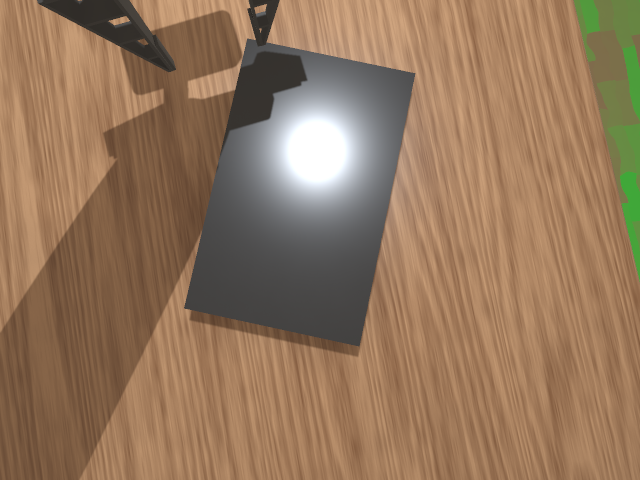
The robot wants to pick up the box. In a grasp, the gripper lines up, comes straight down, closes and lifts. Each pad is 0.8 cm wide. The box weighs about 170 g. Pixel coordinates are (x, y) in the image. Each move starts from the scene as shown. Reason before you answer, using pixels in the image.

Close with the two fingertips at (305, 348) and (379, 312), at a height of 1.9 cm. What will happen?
Way in: clear.
The fingers overlap it by 0.7 cm from their tips.
They meet a corner or a slope.
That's too steep for friction to hold.
Answer: It slips out as the fingers close.

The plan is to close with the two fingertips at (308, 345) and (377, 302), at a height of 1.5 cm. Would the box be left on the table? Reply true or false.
Way in: clear.
The fingers overlap it by 1.0 cm from their tips.
They meet a corner or a slope.
That's too steep for friction to hold.
Answer: true
